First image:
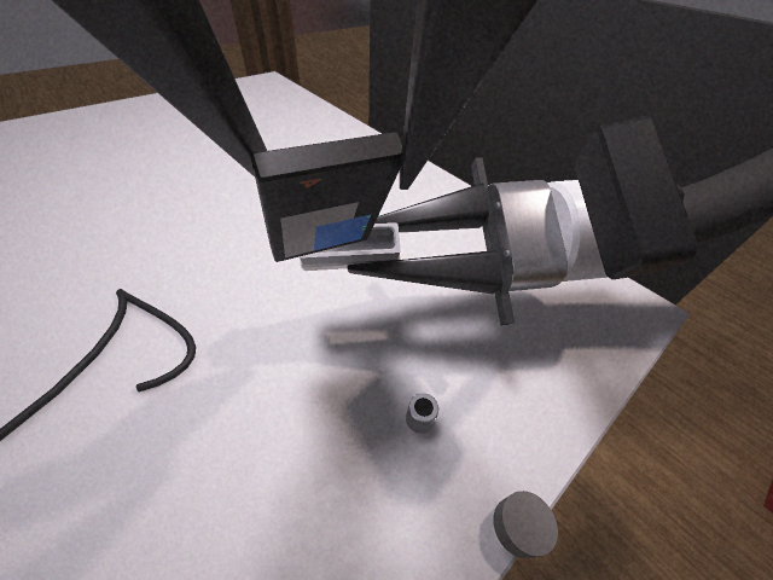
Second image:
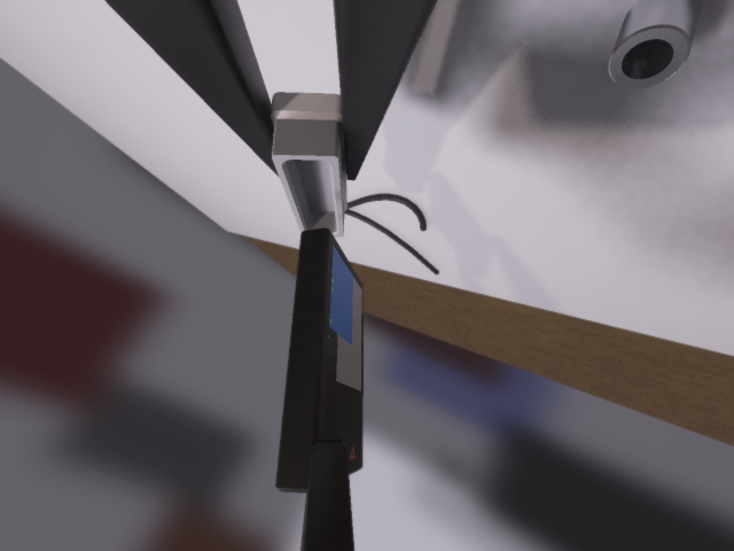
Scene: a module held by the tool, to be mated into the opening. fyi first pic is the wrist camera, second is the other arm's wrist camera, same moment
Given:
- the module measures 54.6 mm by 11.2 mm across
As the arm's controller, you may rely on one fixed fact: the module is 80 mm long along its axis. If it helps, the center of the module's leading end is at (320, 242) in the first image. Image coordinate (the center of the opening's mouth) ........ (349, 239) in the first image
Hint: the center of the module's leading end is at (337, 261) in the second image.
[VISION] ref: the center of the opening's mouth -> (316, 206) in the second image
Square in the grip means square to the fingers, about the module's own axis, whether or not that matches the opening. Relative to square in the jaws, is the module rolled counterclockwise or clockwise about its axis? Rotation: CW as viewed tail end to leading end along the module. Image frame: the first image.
Counterclockwise
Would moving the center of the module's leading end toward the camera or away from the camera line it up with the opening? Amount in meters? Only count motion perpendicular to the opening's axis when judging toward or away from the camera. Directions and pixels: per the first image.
Away, 0.0063 m
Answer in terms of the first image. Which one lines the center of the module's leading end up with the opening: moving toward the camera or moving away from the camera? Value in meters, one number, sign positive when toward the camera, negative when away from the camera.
-0.0063
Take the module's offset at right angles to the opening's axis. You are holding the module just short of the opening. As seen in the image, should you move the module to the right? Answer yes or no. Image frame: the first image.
Yes
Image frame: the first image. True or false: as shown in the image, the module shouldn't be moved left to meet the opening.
True
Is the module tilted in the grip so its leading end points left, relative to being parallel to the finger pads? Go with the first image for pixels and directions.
Yes
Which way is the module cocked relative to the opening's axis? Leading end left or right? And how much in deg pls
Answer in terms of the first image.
Left, 9.2°
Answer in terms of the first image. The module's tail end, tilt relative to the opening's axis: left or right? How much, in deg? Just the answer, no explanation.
Right, 9.2°
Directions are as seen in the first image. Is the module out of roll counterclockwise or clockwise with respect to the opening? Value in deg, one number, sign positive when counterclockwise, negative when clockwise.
15.1
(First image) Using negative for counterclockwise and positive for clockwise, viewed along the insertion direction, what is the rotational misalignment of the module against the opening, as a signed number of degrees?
-15.1°
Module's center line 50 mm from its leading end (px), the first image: (327, 197)
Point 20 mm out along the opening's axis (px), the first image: (348, 226)
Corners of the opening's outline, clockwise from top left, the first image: (302, 231), (393, 227), (395, 247), (303, 252)
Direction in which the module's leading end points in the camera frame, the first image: [-0.24, 0.26, 0.94]
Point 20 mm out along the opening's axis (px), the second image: (314, 253)
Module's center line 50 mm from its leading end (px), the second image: (332, 382)
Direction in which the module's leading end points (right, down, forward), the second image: [0.00, -0.90, 0.43]
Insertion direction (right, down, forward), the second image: [0.00, -0.96, 0.28]
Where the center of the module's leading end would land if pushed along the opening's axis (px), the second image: (338, 223)
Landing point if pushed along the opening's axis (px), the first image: (323, 253)
